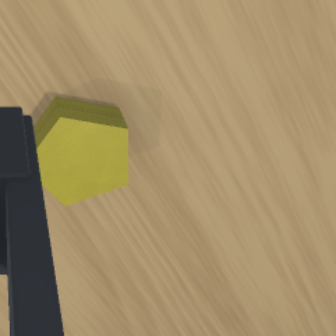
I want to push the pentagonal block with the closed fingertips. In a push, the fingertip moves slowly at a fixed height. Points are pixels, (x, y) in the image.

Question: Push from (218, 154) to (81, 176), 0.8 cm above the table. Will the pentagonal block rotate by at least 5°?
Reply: Yes
